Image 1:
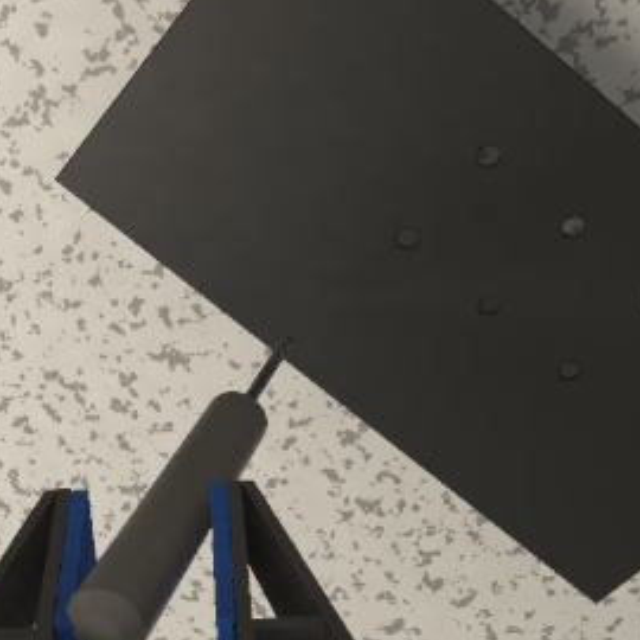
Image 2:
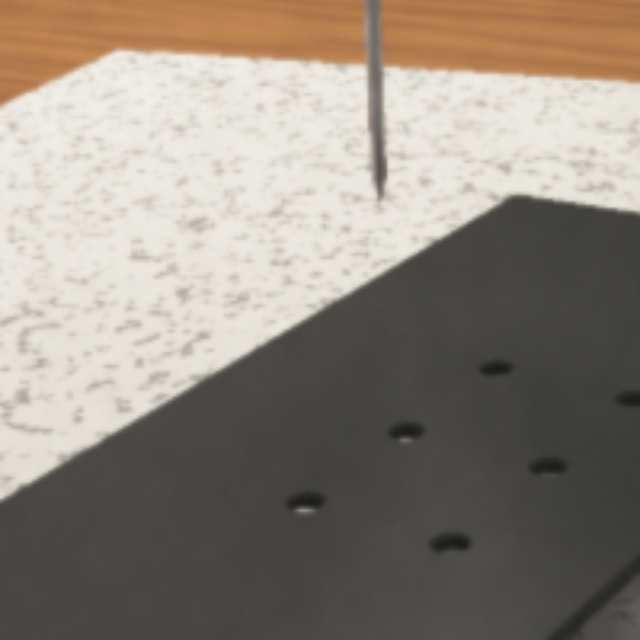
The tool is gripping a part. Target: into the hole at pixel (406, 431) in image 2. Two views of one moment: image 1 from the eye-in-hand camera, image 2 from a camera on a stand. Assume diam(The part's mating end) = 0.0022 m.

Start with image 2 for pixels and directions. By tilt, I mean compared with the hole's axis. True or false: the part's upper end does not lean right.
false
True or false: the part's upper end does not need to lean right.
true
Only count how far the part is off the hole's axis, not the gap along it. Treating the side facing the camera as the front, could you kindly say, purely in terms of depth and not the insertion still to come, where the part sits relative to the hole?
Behind it
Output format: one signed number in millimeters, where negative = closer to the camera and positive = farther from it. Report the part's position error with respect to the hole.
36.2
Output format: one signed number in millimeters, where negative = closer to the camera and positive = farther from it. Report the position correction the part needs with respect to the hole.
-36.2
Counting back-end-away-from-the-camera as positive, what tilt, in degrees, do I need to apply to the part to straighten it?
-10.0 degrees
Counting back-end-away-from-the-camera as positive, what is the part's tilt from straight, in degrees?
10.0 degrees
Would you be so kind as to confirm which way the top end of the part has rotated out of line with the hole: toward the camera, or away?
Away
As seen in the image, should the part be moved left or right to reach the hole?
Right
